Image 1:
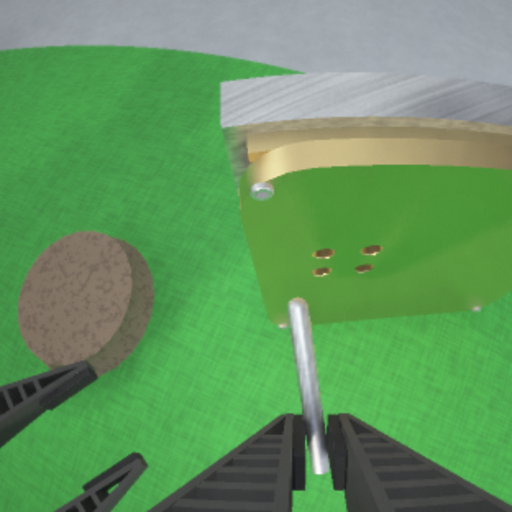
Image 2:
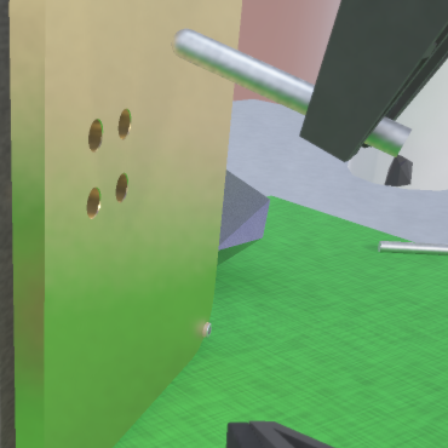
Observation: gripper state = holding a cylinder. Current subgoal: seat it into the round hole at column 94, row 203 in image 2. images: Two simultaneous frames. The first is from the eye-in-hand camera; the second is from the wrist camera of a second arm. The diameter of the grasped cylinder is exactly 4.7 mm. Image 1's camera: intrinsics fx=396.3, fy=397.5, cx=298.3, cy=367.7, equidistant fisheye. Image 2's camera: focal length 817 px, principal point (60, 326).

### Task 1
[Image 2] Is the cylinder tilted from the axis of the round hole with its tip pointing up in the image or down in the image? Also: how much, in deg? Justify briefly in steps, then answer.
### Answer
Tip at (173, 38)
30 mm back along its center line: (344, 116)
If it were straight, that would be at (365, 49)
The difference has a component of 66.5 px down in the image
At about 7.01 px/mm, that's 66.5 / 7.01 = 9.5 mm
Its back end leans asin(9.5 / 30) = 18° that way, so its tip points up in the image
Answer: 18° up
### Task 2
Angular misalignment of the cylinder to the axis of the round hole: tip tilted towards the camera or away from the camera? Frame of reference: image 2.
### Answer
towards
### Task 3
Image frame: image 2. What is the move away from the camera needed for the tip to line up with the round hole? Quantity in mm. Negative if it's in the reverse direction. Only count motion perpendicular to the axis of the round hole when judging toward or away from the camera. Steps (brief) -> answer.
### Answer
Image 2: tip at (173, 38), round hole at (94, 203)
Image 1: tip at (296, 297), round hole at (321, 271)
Let g be the gap along the axis, d the offset away from image 2's camera, and s the offset downward in image 2
s ≈ -30.0 mm
In image 2 it looks 8.4 mm out along the axis: 0.91 g + 0.42 d + 0.04 s = 8.4
In image 1 it looks -6.1 mm across the axis (right is positive): 0.95 d - 0.31 s = -6.1
Solving: g = 18.0 mm, d = -16.2 mm
Answer: +16.2
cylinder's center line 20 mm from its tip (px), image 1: (309, 388)
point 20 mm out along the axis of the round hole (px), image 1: (330, 335)
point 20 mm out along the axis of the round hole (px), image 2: (189, 218)
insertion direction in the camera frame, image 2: [-0.88, -0.21, 0.43]
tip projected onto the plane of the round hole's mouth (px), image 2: (74, 32)
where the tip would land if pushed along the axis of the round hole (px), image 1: (287, 222)
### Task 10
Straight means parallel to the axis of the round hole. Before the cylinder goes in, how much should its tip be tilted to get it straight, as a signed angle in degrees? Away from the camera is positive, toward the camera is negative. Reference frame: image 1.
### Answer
+20°
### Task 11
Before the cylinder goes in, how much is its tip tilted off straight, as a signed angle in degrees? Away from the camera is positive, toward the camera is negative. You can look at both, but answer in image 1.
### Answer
-20°
